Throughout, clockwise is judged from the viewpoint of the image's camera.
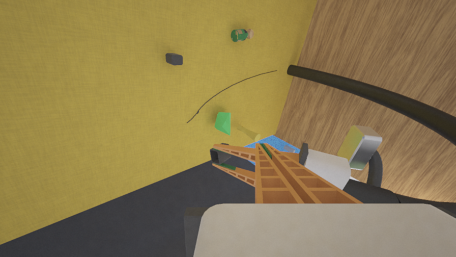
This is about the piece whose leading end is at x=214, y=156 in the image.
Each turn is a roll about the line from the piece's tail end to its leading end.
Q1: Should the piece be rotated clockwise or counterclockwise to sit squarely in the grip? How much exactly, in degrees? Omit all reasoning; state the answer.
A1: clockwise, 18.9°
